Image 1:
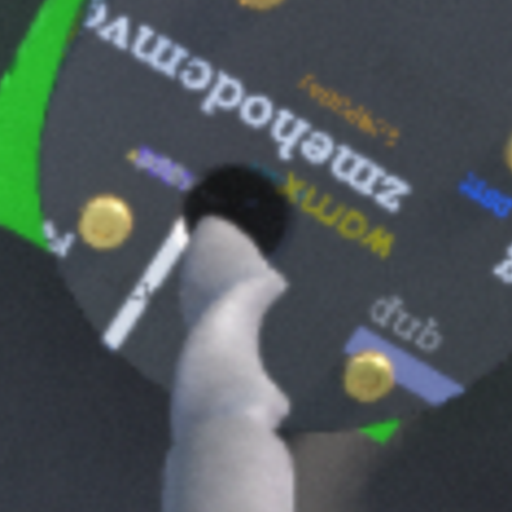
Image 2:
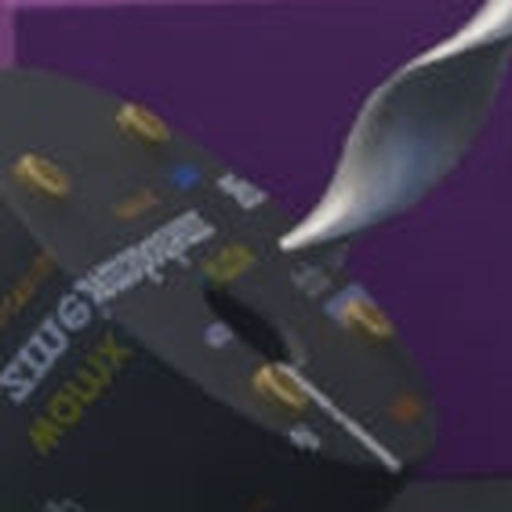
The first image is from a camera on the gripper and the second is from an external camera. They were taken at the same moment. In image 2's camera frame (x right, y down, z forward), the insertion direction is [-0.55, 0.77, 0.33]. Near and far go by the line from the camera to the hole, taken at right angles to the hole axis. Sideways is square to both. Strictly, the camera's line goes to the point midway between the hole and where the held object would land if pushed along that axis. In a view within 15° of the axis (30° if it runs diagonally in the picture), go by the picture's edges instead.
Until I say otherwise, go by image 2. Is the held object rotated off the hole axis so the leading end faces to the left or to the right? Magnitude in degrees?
0.0°

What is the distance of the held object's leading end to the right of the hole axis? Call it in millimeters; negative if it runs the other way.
0

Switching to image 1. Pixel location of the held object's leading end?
(233, 256)

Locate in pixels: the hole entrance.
(234, 221)

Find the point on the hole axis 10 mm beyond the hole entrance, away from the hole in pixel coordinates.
(234, 252)

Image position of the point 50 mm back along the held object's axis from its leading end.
(228, 460)

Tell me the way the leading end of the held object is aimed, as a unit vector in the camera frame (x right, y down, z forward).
[0.04, -0.52, 0.85]

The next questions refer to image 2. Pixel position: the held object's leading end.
(312, 252)

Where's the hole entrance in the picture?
(253, 322)

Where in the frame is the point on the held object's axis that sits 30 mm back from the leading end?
(475, 57)

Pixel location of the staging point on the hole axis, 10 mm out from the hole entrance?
(306, 259)

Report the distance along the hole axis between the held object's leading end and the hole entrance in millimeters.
11 mm

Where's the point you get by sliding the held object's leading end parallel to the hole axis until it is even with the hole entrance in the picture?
(253, 322)

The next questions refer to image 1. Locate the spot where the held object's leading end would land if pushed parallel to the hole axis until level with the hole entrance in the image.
(234, 221)

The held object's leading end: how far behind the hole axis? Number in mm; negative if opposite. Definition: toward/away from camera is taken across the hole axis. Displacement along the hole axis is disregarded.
0
